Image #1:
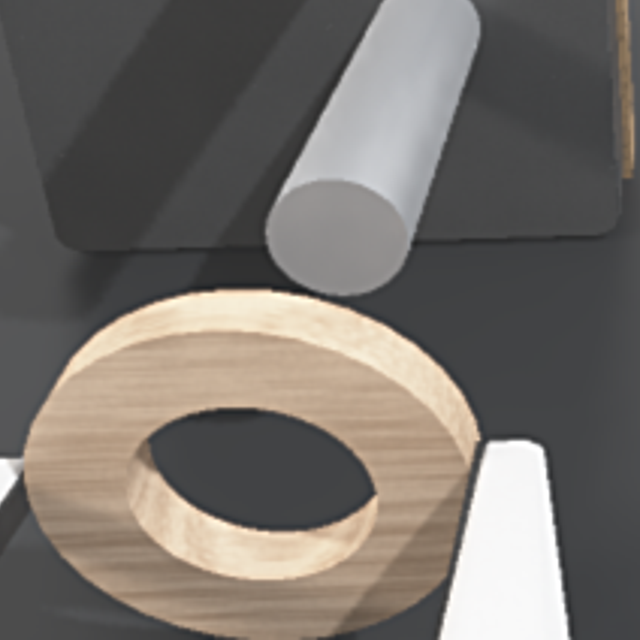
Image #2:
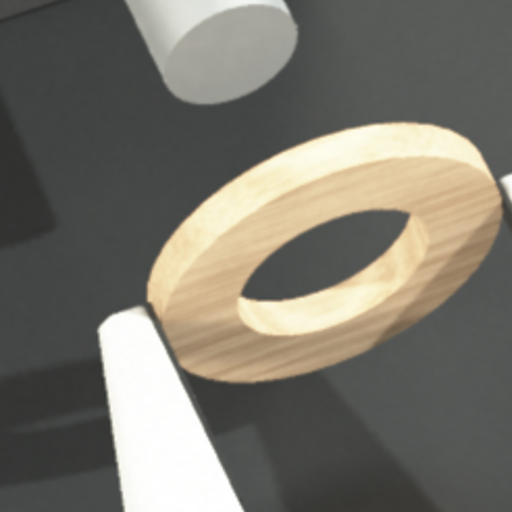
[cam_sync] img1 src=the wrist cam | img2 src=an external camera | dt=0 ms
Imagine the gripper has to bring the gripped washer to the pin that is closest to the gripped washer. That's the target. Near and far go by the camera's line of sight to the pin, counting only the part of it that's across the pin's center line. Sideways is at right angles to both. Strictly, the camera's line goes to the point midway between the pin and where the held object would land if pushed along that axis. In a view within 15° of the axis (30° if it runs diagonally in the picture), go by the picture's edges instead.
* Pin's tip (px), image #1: (337, 238)
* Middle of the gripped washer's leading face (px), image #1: (269, 451)
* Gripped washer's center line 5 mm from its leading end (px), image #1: (253, 493)
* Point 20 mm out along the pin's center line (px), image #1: (287, 353)
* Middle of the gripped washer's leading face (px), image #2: (318, 240)
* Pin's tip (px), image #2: (231, 54)
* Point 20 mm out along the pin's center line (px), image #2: (287, 166)
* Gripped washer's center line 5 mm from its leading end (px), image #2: (332, 270)
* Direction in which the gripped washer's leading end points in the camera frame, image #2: [-0.38, -0.79, 0.48]
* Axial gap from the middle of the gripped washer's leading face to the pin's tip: 29.2 mm
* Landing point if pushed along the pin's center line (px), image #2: (235, 76)
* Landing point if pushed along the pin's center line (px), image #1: (344, 267)
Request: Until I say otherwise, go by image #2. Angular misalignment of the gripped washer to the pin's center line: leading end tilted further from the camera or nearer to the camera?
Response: Nearer
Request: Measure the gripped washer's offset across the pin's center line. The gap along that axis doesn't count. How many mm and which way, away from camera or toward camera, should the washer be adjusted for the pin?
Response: 4.7 mm toward the camera.
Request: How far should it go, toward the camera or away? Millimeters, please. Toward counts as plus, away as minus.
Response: +4.7 mm
